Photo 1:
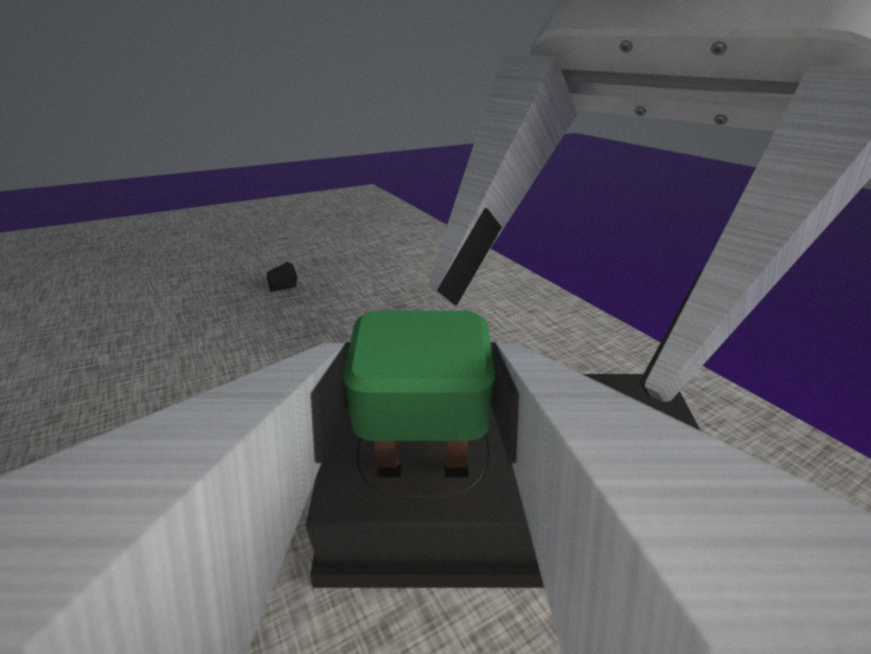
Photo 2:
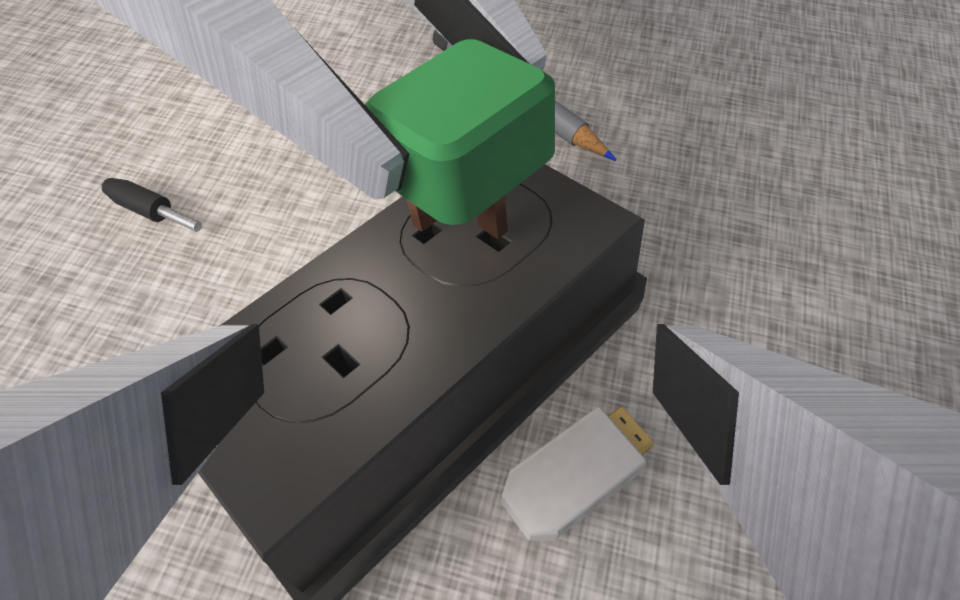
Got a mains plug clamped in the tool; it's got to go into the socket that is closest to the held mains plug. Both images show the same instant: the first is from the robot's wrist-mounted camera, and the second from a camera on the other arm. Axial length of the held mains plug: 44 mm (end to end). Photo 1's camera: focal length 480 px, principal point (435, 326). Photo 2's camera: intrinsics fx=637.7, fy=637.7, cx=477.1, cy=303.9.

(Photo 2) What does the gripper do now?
It's lined up and straight, so guide it straight in.
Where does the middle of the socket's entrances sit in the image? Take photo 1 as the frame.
(423, 445)
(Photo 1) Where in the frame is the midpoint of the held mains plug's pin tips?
(422, 439)
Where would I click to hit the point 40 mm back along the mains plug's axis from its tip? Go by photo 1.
(420, 351)
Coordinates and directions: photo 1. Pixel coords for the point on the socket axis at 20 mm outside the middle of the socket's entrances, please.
(422, 406)
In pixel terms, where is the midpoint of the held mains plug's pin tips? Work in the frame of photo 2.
(475, 218)
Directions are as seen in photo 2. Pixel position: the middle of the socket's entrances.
(475, 226)
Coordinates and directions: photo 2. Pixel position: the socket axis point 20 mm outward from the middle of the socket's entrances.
(468, 175)
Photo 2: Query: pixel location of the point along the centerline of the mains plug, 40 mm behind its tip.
(458, 101)
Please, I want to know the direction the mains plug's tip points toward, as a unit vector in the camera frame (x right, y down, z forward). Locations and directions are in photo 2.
[0.10, 0.61, 0.79]
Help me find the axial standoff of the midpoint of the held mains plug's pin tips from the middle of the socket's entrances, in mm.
3.6 mm
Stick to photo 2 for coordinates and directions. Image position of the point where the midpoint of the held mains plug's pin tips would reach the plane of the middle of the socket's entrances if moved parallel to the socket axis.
(476, 226)
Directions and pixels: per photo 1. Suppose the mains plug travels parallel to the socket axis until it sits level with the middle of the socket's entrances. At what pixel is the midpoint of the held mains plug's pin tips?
(422, 445)
